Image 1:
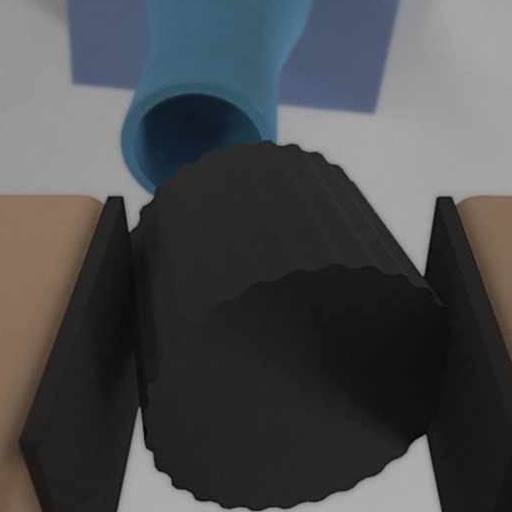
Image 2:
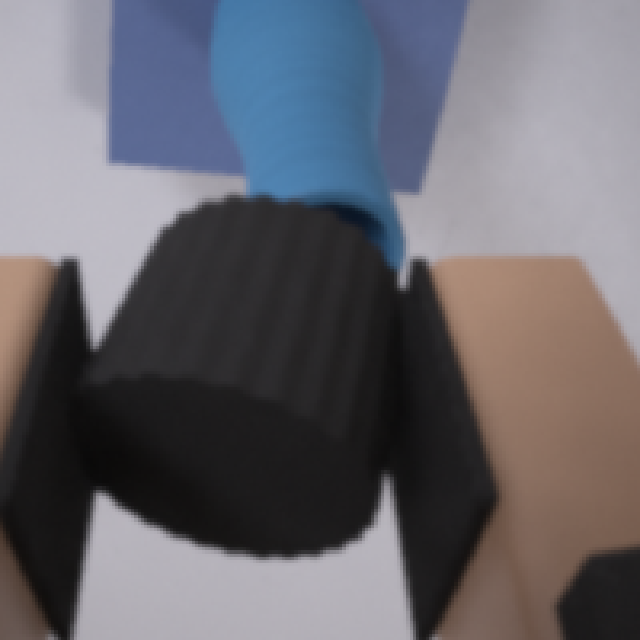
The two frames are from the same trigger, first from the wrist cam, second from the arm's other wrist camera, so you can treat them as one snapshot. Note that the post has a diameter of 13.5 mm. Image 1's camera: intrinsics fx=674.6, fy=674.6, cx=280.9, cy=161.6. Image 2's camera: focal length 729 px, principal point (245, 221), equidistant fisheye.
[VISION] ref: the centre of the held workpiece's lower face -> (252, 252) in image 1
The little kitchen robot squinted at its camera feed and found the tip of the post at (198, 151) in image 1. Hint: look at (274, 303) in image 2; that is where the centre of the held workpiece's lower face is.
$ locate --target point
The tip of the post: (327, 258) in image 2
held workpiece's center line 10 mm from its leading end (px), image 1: (286, 342)
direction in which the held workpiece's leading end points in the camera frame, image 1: [-0.26, -0.45, 0.85]
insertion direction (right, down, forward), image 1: [0.00, -0.55, 0.84]
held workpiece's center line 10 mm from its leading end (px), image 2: (236, 416)
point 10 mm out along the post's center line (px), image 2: (340, 340)
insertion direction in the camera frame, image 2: [0.00, -0.55, 0.84]
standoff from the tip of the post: 9.6 mm
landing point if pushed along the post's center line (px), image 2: (270, 227)
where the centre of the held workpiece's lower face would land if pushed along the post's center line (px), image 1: (256, 180)
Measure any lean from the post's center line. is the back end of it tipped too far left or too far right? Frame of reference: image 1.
right
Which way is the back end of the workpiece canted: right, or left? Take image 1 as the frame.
It's canted right.
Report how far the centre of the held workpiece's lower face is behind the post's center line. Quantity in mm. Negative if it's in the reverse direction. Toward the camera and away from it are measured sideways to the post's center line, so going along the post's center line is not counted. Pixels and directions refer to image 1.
2.4
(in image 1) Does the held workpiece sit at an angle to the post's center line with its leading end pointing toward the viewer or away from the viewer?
away
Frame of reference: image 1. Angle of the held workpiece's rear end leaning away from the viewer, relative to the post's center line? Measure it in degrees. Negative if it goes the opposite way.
-7
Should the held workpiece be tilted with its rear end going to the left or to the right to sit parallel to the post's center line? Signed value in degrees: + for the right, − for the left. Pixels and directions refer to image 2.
15
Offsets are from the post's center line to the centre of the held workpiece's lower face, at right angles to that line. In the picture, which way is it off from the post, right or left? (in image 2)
left
